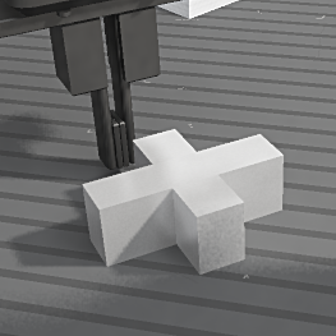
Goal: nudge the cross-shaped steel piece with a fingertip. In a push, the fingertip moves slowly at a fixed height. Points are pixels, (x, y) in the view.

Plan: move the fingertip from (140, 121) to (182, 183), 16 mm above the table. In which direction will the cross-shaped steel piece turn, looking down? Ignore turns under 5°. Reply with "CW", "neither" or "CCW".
neither
